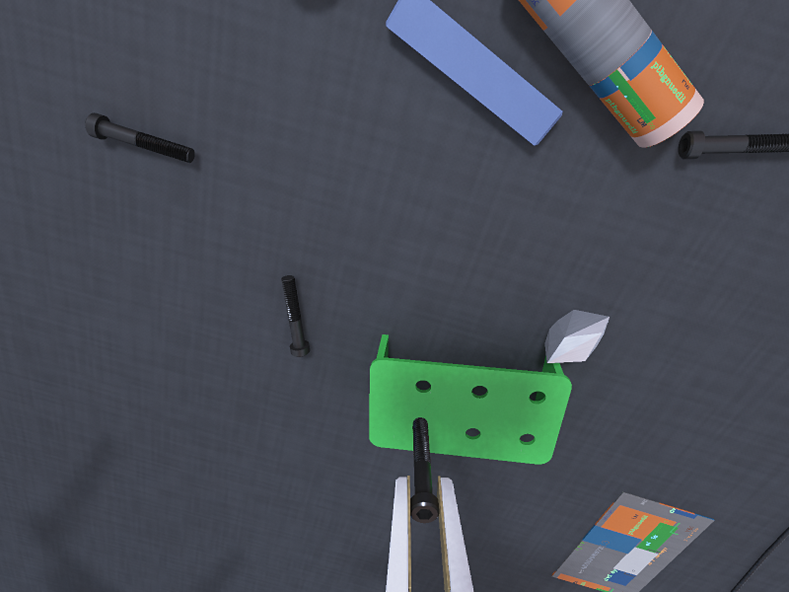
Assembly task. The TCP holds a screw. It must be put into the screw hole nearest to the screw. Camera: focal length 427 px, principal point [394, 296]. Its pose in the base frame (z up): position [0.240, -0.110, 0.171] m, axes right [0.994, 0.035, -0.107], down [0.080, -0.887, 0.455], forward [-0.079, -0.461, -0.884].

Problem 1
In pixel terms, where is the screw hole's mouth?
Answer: [423, 386]
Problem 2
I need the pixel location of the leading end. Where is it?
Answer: [420, 422]
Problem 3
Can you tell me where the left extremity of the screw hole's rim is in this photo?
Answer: [415, 385]
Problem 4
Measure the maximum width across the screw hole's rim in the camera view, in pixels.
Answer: 16
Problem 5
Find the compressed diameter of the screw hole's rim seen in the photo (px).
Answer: 13
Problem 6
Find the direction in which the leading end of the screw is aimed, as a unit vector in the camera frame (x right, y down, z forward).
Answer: [0.02, -0.44, 0.90]
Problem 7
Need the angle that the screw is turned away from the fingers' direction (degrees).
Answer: 0
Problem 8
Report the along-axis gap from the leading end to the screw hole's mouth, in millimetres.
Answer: 20
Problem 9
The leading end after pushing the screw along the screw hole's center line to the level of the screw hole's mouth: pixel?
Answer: [422, 389]
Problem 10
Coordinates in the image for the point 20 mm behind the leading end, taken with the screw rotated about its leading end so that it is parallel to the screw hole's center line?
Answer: [417, 463]
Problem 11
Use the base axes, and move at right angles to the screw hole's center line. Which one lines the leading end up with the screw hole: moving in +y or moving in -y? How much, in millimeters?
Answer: 2 mm +y
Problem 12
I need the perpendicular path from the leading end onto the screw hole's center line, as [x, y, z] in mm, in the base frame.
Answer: [0.1, 1.7, 0.0]
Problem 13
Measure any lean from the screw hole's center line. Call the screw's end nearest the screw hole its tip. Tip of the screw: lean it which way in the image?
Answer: Right
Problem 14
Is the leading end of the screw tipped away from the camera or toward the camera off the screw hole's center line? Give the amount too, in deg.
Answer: 1° away
